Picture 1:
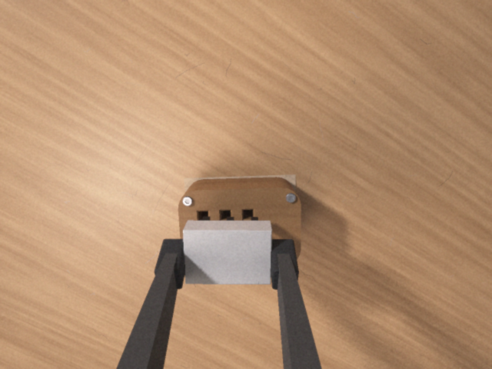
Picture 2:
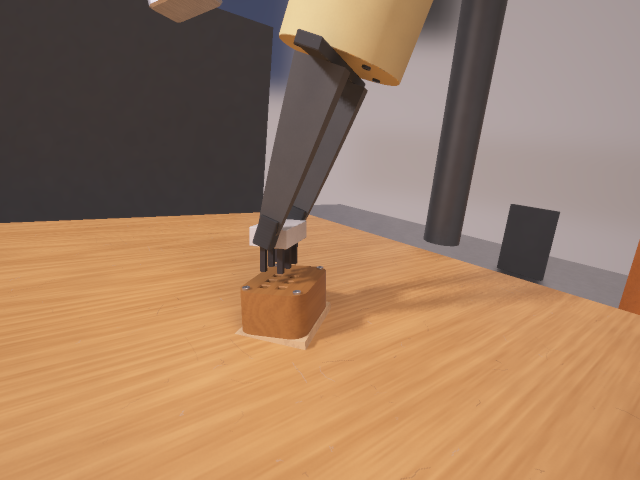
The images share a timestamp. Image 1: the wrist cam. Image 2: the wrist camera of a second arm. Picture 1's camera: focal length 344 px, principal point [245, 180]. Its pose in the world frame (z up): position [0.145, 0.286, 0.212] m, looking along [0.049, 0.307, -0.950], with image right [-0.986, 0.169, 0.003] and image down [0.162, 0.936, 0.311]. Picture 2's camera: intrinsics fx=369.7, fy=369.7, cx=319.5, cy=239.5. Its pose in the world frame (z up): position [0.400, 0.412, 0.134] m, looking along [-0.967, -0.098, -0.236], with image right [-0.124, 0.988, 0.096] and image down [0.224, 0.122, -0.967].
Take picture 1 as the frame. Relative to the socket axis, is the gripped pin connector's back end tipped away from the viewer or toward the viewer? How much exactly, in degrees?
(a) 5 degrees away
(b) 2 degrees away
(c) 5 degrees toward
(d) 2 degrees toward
b

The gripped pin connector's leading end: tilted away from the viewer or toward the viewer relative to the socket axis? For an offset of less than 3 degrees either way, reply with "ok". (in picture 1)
ok

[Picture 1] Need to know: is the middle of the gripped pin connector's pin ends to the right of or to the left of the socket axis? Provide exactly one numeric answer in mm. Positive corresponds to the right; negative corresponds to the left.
+2.6

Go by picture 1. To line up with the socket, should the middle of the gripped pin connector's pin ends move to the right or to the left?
left

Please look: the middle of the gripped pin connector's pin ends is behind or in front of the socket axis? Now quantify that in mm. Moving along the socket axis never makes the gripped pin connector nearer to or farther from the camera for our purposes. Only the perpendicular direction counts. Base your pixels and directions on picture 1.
in front, 1.1 mm

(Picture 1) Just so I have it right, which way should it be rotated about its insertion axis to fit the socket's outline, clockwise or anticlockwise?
Anticlockwise

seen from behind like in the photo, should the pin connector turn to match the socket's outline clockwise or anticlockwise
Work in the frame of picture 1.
anticlockwise

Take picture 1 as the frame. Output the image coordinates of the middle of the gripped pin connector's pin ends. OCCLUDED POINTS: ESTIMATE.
[230, 231]

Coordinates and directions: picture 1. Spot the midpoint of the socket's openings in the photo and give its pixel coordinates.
[226, 226]

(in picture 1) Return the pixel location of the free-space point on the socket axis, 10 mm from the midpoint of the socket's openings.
[225, 233]

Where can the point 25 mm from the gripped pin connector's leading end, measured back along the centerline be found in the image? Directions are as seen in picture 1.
[228, 253]

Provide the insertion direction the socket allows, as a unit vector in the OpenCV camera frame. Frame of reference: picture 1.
[0.00, -0.21, 0.98]

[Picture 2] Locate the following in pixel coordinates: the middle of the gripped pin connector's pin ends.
[279, 267]

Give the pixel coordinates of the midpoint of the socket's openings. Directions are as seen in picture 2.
[279, 281]

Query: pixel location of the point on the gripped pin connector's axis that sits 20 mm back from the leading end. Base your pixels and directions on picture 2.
[279, 238]

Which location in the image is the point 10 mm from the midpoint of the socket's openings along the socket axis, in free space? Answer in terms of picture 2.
[278, 267]

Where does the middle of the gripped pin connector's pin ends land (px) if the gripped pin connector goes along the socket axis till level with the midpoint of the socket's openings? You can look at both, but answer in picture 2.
[280, 280]

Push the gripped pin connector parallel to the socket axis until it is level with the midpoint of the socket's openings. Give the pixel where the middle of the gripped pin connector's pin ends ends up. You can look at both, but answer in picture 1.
[231, 225]

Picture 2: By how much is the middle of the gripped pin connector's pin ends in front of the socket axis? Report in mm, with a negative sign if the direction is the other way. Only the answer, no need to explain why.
-2.8

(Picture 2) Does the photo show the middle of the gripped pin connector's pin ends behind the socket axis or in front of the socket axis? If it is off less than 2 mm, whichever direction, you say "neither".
behind

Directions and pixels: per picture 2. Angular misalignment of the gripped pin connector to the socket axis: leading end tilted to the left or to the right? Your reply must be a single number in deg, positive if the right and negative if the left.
-2
